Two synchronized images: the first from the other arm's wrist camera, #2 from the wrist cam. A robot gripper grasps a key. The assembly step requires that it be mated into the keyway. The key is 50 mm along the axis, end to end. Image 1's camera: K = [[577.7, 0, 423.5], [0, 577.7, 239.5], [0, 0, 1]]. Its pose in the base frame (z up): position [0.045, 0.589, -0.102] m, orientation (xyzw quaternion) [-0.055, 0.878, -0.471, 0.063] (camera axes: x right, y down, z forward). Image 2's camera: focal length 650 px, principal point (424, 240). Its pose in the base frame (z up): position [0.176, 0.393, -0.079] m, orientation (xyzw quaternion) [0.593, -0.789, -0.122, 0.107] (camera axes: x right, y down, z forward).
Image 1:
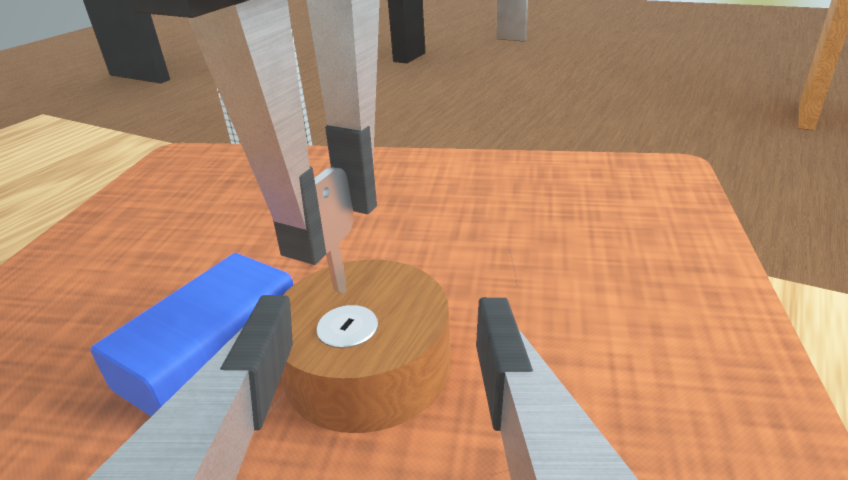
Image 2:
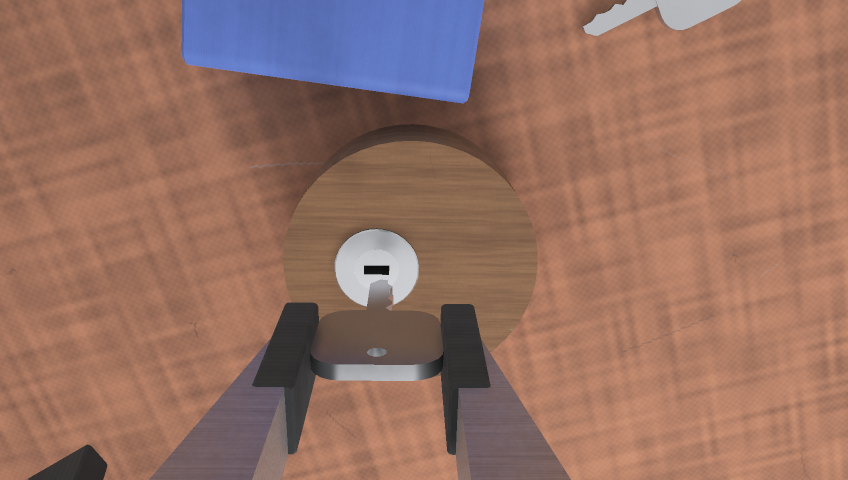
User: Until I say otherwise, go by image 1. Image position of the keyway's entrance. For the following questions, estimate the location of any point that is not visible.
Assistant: (347, 324)
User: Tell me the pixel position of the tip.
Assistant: (342, 291)
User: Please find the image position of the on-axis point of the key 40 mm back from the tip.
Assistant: (324, 202)
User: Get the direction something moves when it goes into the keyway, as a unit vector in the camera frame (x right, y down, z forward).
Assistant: [0.06, 0.83, 0.55]
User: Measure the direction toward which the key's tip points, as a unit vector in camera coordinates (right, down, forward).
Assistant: [0.09, 0.84, 0.53]
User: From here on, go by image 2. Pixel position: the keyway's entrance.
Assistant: (376, 270)
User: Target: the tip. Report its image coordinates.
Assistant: (383, 284)
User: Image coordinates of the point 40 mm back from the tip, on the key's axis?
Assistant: (377, 350)
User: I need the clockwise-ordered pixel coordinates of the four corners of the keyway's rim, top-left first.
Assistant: (364, 265), (389, 265), (389, 274), (364, 274)
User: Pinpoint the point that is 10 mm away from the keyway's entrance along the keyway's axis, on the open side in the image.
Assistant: (375, 283)
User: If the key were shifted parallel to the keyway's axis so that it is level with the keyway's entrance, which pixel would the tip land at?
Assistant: (385, 265)
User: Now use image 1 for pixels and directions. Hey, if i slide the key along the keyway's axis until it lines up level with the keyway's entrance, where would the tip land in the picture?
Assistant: (347, 319)
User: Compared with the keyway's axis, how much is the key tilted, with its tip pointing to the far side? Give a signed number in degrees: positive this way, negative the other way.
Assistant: -1
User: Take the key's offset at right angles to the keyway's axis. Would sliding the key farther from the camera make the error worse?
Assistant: Yes
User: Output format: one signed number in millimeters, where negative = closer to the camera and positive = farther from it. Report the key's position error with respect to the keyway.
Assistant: 3.0
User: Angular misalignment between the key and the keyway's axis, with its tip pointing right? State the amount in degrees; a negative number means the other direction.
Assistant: 1
